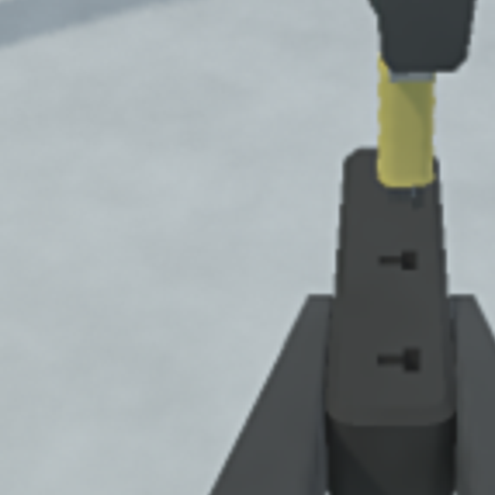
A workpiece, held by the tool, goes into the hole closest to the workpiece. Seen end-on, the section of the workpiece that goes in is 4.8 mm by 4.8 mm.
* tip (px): (404, 199)
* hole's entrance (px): (398, 260)
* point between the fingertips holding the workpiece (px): (414, 39)
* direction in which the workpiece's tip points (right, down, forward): [0.00, 0.81, 0.59]
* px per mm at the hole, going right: 6.9
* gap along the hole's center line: 11.6 mm
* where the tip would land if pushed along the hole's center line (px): (404, 271)
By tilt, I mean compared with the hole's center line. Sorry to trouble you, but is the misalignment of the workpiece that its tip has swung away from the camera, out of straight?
Yes
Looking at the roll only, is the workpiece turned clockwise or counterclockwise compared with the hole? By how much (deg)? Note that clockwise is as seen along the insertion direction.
Unclear from this view: probably between 7° clockwise and 39° counterclockwise. I'd look again from closer, or from another side.
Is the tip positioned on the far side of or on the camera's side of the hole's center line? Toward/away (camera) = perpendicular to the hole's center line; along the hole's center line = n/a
camera's side
